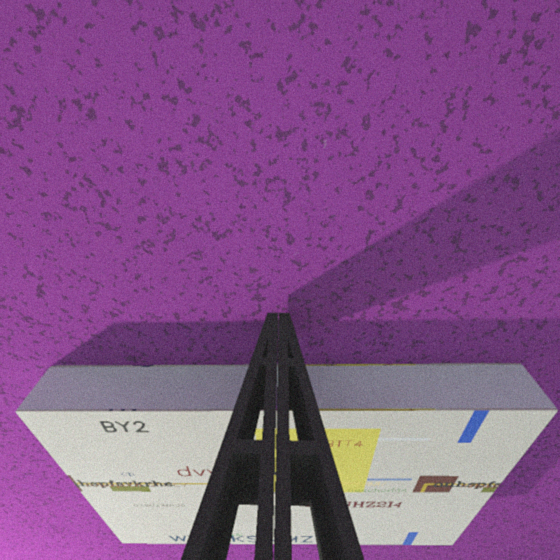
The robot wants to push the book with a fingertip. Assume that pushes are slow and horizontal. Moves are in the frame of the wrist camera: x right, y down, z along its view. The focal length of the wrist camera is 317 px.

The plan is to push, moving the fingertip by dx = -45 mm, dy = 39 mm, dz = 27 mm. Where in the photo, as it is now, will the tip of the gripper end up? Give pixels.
(180, 404)

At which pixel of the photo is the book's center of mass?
(284, 469)

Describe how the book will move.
It slides, and turns counterclockwise by about 20° (seen from above).
